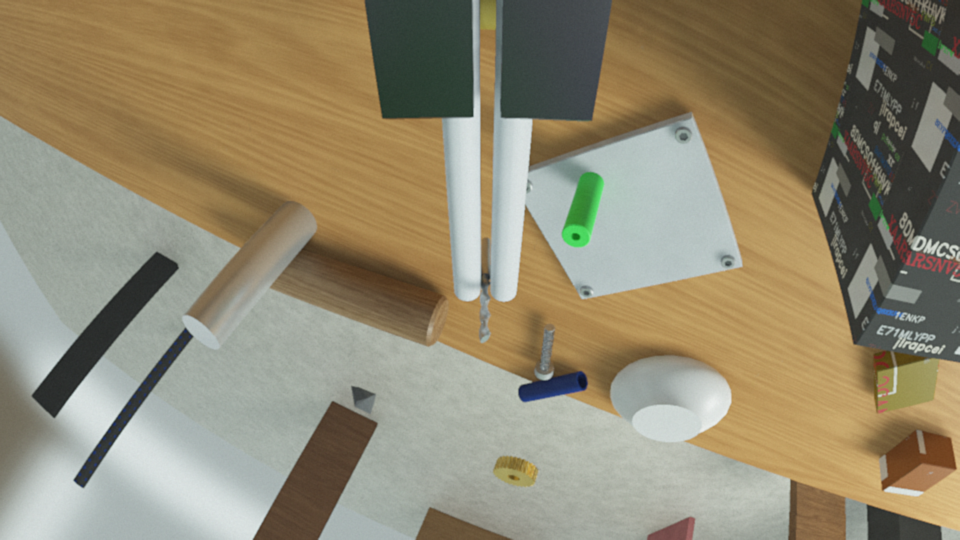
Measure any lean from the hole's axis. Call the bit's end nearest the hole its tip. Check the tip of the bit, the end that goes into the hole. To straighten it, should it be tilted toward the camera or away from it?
Toward the camera
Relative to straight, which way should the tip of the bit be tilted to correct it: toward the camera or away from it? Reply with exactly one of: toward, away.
toward
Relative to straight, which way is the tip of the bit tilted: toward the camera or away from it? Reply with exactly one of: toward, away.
away
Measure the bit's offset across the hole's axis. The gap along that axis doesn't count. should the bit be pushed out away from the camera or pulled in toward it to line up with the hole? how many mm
pulled in toward the camera, 7.2 mm
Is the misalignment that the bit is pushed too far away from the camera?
Yes
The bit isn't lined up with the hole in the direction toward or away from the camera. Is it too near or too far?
Too far
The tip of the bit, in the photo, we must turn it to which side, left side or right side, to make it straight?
right
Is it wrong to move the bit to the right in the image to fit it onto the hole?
No
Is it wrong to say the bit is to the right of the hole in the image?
Yes
